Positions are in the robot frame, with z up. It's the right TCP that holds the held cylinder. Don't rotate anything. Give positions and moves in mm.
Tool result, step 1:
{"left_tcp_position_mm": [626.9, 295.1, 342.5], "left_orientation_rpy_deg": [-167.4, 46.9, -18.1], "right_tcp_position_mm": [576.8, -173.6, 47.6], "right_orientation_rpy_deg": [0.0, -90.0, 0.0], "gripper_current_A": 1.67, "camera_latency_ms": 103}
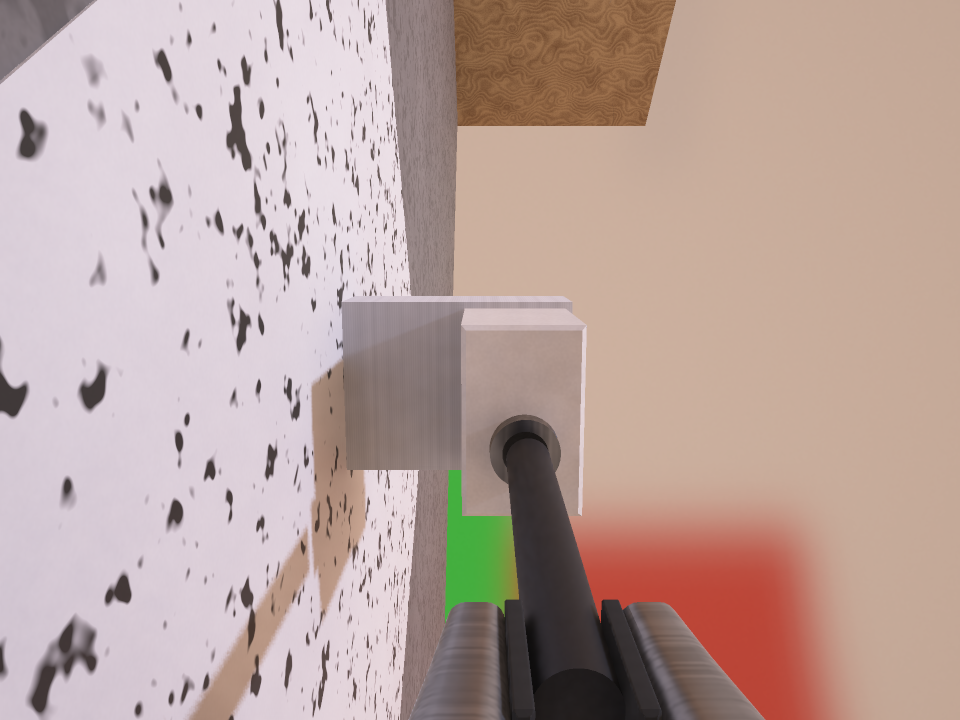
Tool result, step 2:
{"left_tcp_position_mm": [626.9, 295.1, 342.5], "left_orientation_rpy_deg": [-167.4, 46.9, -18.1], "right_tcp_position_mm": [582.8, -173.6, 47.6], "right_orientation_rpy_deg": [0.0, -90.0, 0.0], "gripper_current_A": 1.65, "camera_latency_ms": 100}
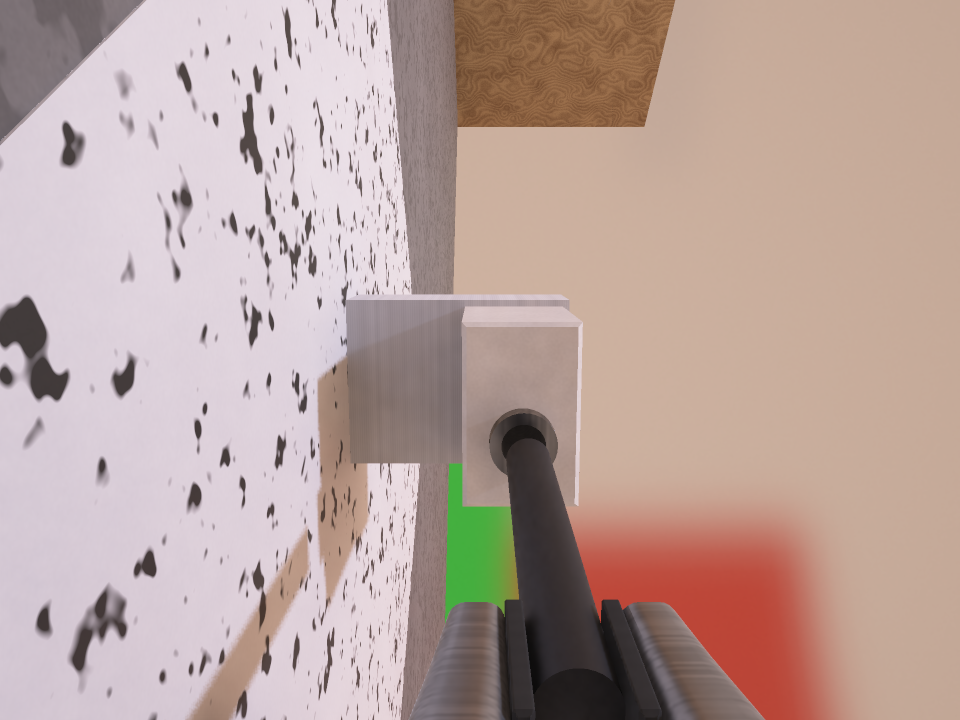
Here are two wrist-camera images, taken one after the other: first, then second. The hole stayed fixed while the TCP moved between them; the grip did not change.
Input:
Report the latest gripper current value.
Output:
1.65 A
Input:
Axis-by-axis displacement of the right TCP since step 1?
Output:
[6.0, 0.0, 0.0]
